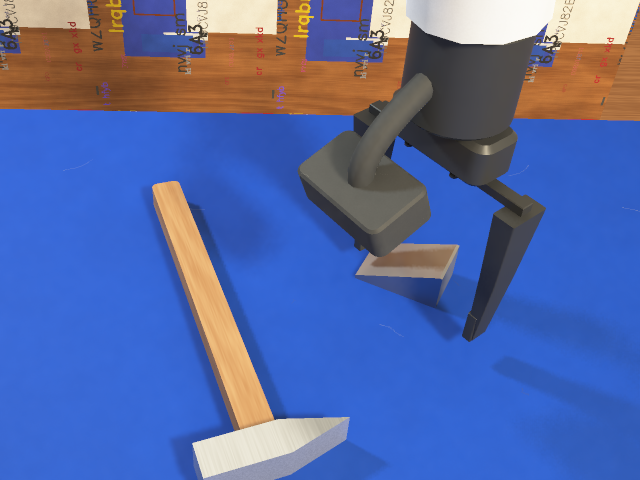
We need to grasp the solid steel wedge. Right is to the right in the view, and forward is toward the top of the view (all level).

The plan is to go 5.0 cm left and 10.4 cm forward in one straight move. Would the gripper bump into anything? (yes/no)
yes
